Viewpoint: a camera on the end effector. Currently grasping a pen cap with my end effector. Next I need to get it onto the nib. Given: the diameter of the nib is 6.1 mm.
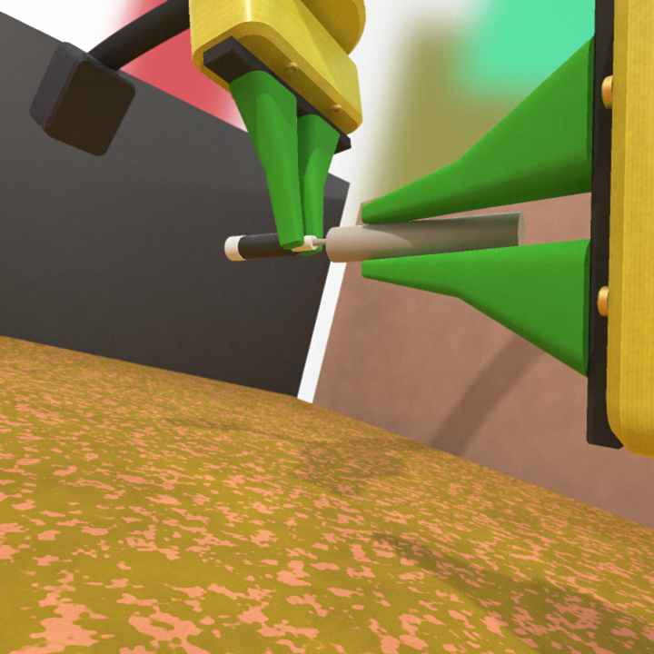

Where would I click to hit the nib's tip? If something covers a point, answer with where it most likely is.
[327, 241]
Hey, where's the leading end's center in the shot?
[333, 245]
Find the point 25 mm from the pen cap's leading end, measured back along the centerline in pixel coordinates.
[415, 240]
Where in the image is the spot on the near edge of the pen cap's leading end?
[325, 246]
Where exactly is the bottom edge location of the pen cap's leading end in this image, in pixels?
[335, 263]
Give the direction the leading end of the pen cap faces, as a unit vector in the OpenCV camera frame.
[-0.86, -0.03, 0.51]
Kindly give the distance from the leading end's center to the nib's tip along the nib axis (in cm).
2.66
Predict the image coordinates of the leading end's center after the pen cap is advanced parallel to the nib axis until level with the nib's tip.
[262, 250]
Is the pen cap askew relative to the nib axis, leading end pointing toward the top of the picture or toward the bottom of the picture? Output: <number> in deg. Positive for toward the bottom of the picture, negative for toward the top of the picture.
0
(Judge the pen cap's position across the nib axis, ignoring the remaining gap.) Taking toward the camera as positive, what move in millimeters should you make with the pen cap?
-40.3 mm
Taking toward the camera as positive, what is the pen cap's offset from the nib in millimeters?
40.3 mm
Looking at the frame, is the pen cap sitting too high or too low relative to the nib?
Too low
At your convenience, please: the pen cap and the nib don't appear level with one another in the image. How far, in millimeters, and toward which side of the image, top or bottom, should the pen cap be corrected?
Toward the top, 1.5 mm
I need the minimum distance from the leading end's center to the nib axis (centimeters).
4.04
